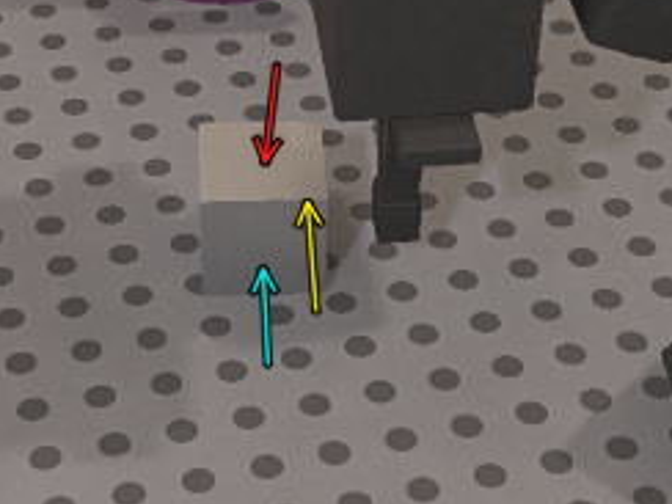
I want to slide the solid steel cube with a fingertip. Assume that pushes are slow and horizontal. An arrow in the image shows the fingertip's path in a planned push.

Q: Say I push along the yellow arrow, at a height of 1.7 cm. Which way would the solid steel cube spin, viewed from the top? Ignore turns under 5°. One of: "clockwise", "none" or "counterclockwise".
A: counterclockwise
